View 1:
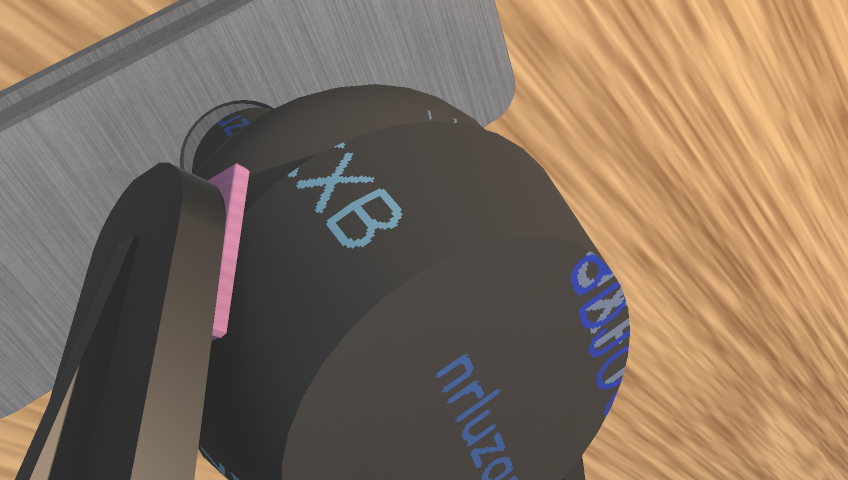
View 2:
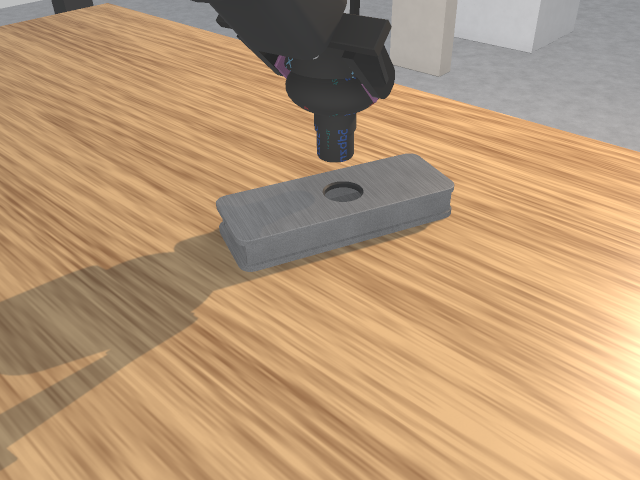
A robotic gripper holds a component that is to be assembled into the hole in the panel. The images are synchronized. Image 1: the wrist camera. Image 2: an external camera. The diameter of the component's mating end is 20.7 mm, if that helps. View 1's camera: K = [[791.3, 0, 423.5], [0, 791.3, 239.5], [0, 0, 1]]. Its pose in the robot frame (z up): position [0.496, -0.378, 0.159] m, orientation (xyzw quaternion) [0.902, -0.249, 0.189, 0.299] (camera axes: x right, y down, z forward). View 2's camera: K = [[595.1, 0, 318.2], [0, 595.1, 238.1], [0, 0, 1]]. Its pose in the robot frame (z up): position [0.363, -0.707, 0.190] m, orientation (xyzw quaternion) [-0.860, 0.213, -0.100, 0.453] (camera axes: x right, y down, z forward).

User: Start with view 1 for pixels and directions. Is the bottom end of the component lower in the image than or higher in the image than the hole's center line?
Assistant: Higher

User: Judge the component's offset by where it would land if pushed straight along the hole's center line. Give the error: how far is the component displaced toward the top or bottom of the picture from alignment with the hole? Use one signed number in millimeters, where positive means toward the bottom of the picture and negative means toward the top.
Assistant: -7.5 mm

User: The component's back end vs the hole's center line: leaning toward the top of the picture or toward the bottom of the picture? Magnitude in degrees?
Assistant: 0°

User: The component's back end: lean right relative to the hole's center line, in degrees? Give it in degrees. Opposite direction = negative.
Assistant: 0
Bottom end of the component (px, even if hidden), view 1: [252, 164]
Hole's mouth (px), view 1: [240, 158]
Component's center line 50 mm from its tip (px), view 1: [387, 318]
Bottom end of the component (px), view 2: [335, 154]
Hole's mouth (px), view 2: [343, 191]
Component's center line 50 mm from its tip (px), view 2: [334, 66]
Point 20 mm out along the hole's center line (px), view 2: [343, 159]
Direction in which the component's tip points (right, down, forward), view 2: [0.02, 0.82, 0.57]
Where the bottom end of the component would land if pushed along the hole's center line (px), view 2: [335, 185]
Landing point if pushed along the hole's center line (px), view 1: [217, 125]
